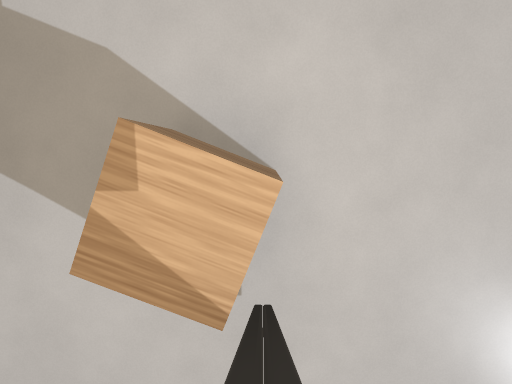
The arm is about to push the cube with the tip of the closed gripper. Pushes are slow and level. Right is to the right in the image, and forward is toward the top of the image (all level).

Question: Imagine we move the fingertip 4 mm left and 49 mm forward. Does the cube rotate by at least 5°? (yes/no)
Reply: yes
